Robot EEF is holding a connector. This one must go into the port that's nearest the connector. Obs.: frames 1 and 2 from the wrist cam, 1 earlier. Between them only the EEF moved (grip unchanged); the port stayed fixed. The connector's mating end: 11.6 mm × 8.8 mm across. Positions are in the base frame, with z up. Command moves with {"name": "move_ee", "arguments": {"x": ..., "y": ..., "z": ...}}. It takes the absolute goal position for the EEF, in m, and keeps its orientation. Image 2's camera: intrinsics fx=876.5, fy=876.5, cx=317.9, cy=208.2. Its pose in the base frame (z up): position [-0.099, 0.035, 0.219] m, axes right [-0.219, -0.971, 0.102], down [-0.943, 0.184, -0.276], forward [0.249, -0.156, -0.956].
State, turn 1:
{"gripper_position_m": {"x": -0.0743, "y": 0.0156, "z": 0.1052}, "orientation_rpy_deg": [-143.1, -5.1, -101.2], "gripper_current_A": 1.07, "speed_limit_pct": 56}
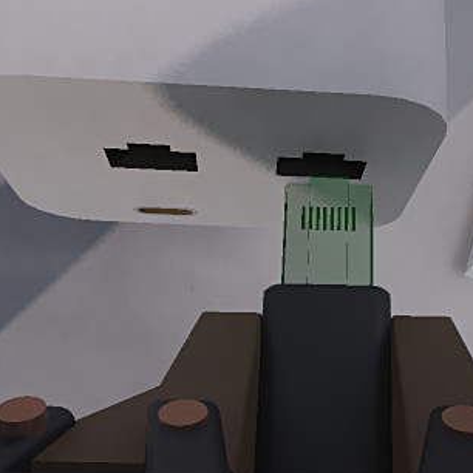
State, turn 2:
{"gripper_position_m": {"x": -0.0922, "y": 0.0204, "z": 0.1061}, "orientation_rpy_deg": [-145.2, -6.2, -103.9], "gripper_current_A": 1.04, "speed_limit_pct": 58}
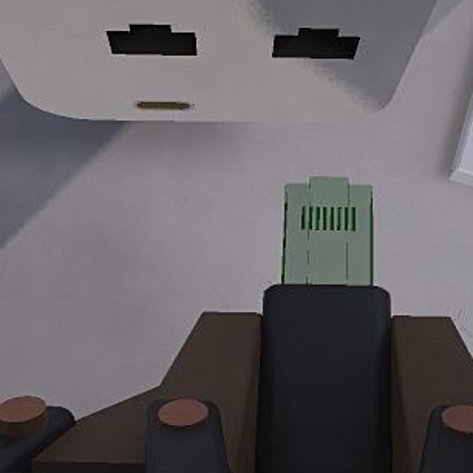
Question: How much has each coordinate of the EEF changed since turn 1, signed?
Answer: {"x": -0.0179, "y": 0.0048, "z": 0.0009}

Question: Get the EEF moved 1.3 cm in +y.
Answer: {"name": "move_ee", "arguments": {"x": -0.0922, "y": 0.0334, "z": 0.1061}}
